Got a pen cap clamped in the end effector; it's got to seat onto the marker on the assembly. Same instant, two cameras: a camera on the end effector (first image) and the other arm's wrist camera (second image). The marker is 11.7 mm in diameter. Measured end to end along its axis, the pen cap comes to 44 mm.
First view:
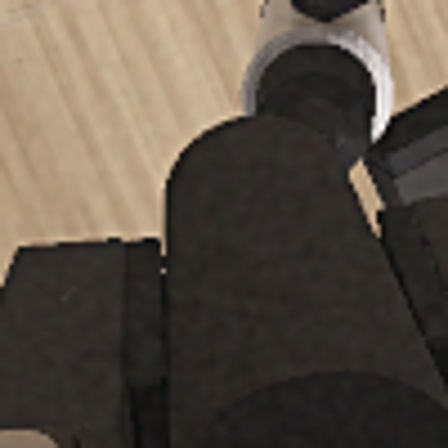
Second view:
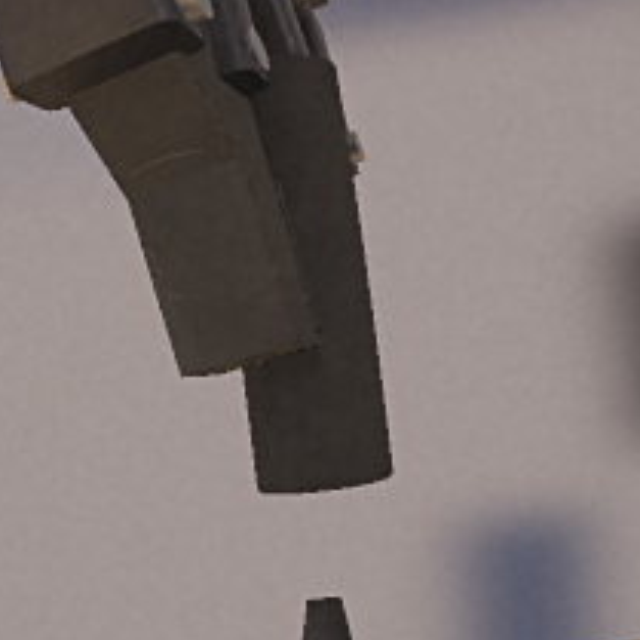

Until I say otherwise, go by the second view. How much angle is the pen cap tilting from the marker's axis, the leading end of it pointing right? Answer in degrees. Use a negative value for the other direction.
2
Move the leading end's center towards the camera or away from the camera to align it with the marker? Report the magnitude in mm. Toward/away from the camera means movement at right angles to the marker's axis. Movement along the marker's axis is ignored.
towards, 3.7 mm
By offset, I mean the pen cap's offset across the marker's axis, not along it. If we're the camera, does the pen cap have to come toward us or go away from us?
toward us
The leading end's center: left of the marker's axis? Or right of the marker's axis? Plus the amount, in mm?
right, 1.0 mm
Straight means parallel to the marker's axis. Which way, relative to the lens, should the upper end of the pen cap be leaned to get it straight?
Away from the lens
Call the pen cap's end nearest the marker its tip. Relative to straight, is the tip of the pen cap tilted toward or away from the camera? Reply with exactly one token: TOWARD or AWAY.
AWAY
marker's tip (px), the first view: (311, 149)
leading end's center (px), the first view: (257, 200)
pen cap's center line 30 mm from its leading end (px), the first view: (296, 372)
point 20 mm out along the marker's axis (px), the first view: (303, 235)
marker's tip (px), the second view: (324, 599)
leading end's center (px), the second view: (325, 484)
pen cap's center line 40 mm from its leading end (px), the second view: (276, 114)
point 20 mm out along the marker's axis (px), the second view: (309, 403)
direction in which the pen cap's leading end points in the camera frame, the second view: [0.12, 0.99, -0.09]
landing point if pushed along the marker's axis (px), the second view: (333, 595)
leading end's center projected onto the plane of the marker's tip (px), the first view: (266, 154)
